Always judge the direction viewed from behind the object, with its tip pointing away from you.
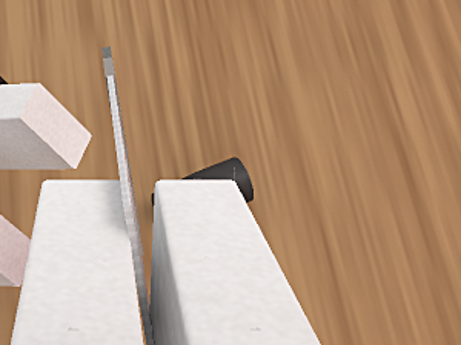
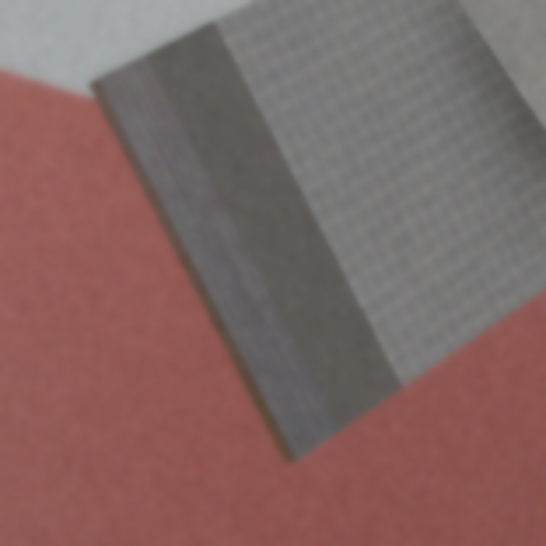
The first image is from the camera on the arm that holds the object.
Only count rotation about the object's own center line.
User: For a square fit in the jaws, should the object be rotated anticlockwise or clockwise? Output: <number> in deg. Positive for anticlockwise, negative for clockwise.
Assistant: -9.7
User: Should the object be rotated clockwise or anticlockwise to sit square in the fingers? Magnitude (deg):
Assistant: Clockwise, 9.7°
